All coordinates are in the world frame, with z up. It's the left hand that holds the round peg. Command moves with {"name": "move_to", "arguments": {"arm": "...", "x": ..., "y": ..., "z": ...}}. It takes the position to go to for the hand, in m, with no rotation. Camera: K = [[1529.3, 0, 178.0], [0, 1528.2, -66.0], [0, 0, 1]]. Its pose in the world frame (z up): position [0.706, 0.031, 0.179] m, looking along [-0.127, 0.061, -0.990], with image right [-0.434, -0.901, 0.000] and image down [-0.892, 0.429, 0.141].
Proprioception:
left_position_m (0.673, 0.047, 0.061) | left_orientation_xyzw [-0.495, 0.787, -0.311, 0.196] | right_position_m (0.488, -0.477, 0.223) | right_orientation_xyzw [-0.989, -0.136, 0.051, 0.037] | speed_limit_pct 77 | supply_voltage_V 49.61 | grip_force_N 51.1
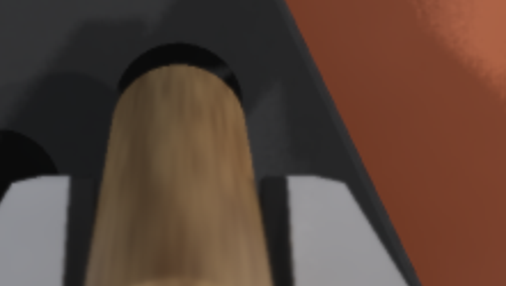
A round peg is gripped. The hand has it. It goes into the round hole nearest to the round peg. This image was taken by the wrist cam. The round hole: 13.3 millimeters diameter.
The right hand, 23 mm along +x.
{"name": "move_to", "arguments": {"arm": "right", "x": 0.511, "y": -0.477, "z": 0.223}}

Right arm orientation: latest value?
[-0.989, -0.136, 0.051, 0.037]

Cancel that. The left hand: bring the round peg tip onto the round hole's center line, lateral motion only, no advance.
{"name": "move_to", "arguments": {"arm": "left", "x": 0.673, "y": 0.047, "z": 0.061}}
